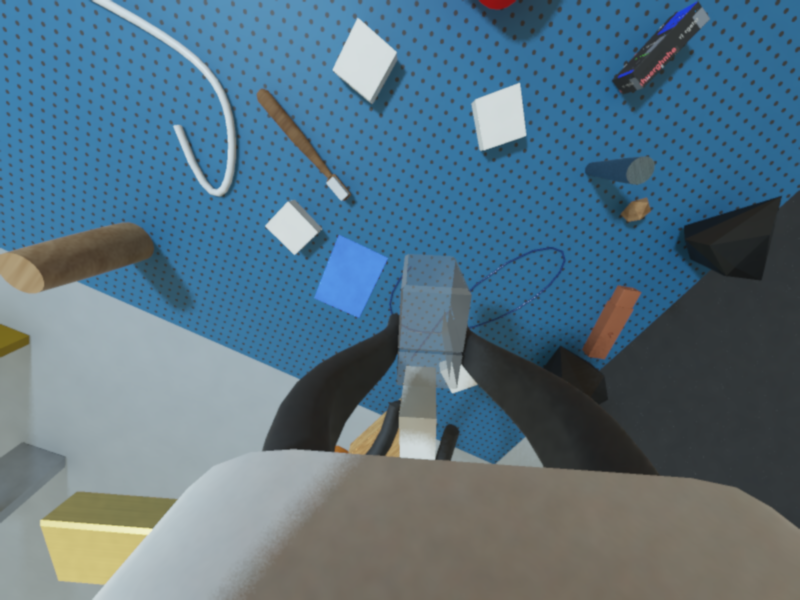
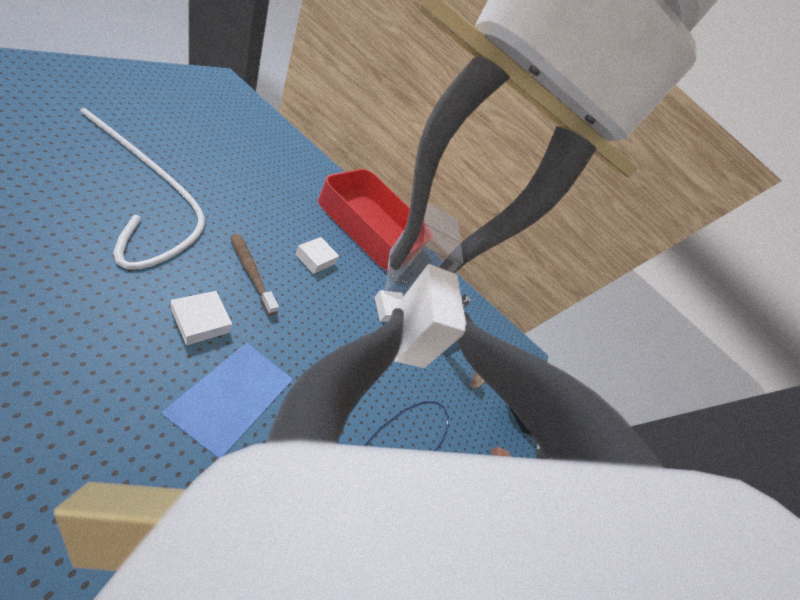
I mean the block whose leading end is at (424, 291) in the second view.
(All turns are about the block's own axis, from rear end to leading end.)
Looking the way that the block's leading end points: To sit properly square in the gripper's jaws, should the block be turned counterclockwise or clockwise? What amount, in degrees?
Counterclockwise, 25°

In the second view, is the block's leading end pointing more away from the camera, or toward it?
Away

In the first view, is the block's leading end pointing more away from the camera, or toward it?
Toward

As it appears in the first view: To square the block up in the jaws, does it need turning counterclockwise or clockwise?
Clockwise
